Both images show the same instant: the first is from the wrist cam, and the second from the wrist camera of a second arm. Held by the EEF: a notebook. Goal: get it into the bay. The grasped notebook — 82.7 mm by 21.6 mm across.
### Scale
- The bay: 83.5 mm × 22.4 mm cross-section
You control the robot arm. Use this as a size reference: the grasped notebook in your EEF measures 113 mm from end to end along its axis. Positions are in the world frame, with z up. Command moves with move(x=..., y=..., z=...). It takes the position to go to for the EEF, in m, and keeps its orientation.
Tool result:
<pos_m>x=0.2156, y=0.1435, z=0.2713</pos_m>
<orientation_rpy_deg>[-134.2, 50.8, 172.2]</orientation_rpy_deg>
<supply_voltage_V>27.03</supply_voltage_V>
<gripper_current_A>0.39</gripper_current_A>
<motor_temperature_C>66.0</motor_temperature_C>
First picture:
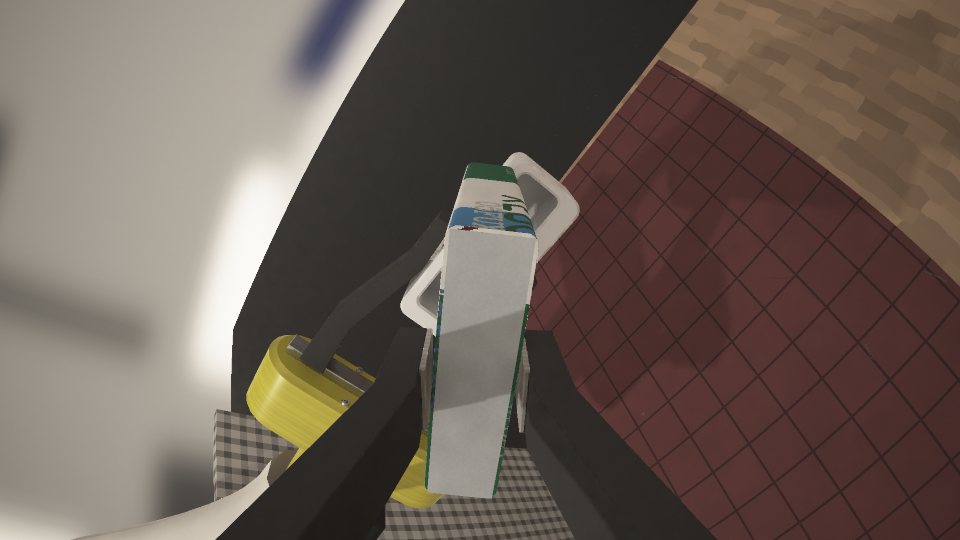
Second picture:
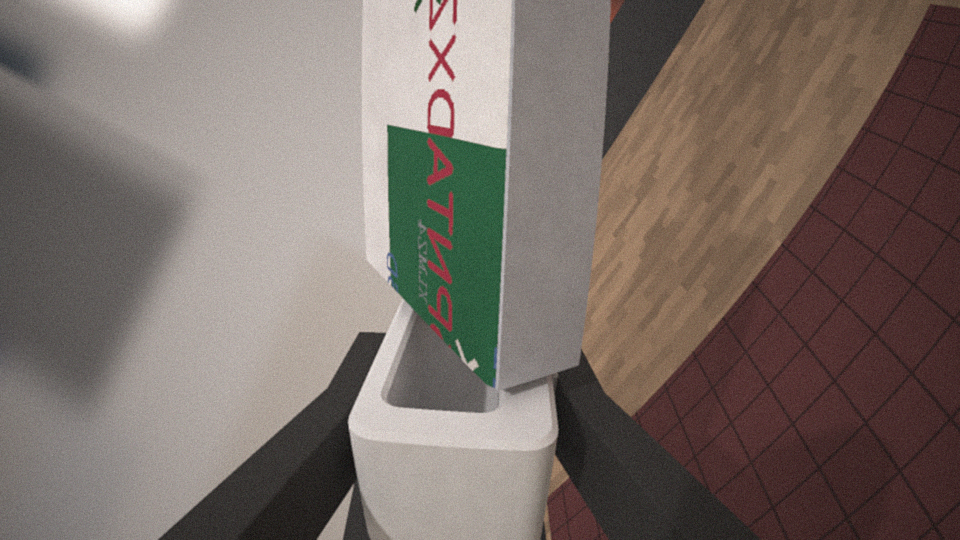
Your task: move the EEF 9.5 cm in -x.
move(x=0.1206, y=0.1435, z=0.2713)
